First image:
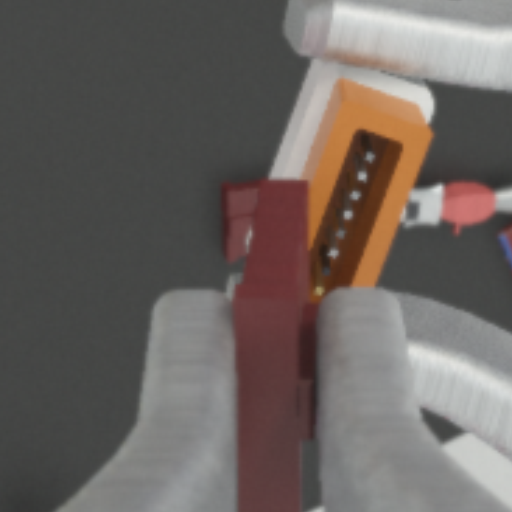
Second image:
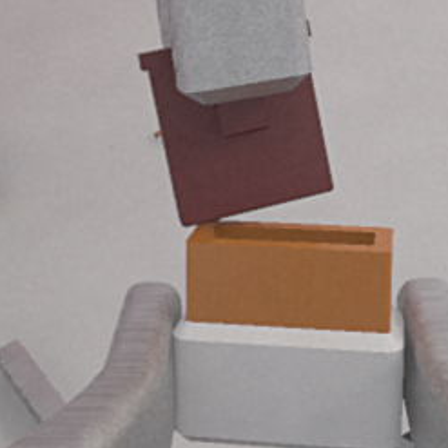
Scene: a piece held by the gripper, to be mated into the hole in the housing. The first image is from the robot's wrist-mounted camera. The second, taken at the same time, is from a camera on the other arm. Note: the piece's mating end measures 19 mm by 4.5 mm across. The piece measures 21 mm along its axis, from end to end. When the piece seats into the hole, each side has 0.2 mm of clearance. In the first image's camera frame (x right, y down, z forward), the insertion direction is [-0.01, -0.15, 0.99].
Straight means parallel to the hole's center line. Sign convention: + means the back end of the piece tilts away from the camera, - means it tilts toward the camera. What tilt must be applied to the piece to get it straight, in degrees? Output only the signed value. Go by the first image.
-10

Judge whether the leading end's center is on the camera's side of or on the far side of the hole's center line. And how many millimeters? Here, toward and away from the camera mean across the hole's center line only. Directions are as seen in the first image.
far side, 2.4 mm

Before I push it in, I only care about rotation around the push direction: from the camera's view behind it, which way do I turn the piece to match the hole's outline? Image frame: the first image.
Clockwise

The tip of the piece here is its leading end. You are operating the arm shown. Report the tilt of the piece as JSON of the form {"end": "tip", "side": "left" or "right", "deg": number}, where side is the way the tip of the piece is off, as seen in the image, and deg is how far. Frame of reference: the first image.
{"end": "tip", "side": "right", "deg": 6}

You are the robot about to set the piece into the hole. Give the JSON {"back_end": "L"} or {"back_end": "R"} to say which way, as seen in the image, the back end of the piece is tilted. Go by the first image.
{"back_end": "L"}

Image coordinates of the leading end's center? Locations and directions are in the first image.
(285, 269)

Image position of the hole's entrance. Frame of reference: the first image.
(345, 229)

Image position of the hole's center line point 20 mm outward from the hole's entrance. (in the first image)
(360, 312)

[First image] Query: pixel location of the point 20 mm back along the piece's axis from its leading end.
(268, 402)

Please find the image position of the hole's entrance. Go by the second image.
(291, 234)

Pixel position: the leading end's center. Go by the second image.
(257, 206)

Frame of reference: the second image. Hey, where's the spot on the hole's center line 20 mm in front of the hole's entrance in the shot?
(293, 65)

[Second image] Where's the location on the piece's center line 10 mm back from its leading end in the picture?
(240, 126)

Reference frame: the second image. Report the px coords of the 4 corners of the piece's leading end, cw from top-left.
(178, 221), (325, 184), (335, 190), (182, 229)

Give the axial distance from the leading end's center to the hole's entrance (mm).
2.0 mm

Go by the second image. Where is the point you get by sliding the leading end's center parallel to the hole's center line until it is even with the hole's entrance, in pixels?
(256, 222)

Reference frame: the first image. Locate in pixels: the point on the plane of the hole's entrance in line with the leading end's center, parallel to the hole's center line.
(285, 261)

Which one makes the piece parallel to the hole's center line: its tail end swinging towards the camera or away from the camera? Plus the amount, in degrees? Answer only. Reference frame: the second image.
towards, 3 deg

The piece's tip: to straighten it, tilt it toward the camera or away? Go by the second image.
Away, by 3°.

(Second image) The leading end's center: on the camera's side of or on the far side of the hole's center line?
far side

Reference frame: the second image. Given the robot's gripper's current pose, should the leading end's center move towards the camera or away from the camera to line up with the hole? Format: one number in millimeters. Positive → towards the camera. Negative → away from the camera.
4.9

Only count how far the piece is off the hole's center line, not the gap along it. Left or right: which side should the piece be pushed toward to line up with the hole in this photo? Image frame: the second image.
right

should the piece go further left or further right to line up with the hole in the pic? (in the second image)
further right

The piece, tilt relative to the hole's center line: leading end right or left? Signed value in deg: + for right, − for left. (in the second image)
12
